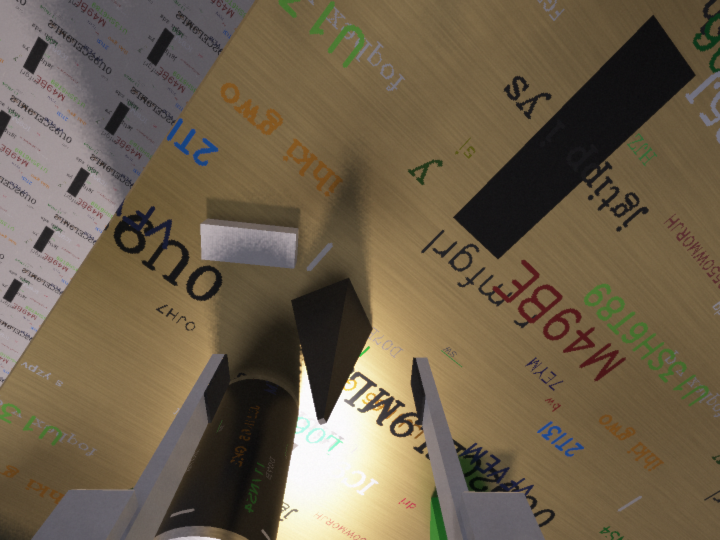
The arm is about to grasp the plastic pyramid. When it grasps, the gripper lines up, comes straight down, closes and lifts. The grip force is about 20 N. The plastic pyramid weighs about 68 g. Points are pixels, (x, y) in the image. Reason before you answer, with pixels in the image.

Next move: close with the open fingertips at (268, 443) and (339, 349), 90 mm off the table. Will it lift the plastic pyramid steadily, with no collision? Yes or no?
Way in: clear.
The fingers overlap it by 7 mm from their tips.
They only catch its edge, so the first finger pushes it aside.
Answer: No
